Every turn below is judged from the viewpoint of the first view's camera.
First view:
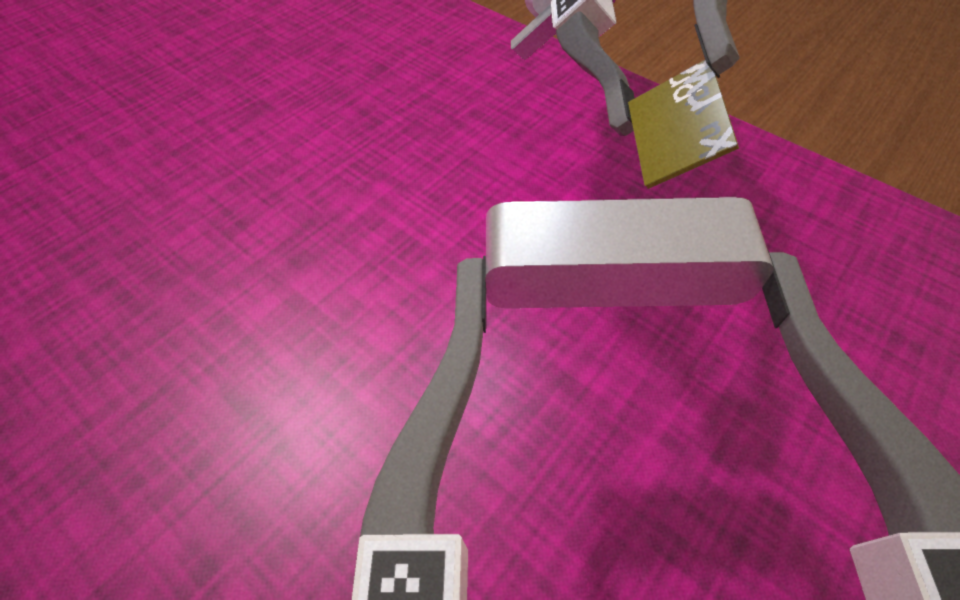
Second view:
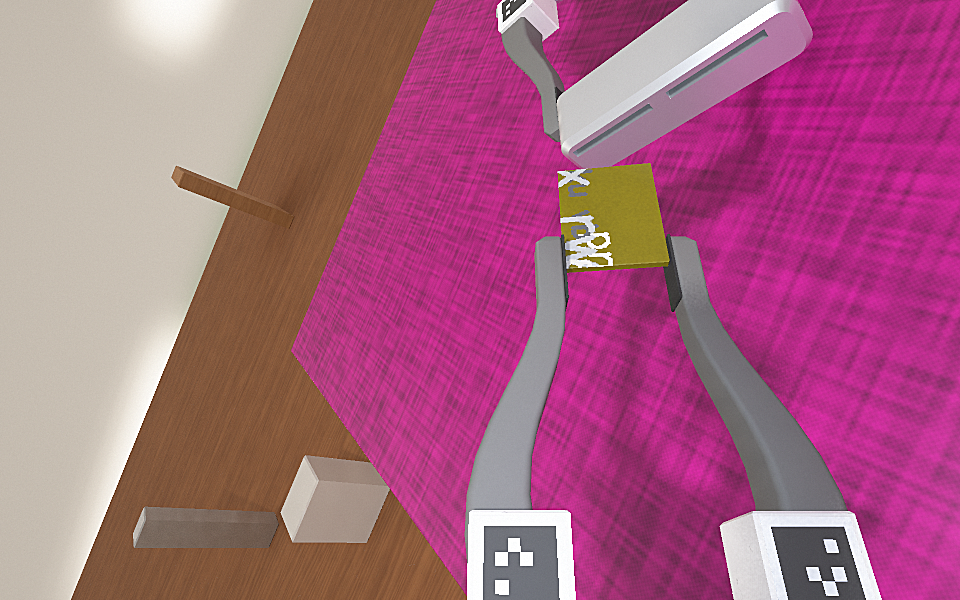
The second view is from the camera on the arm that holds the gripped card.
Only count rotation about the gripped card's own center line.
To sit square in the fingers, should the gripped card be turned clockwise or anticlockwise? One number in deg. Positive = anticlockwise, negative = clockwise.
8
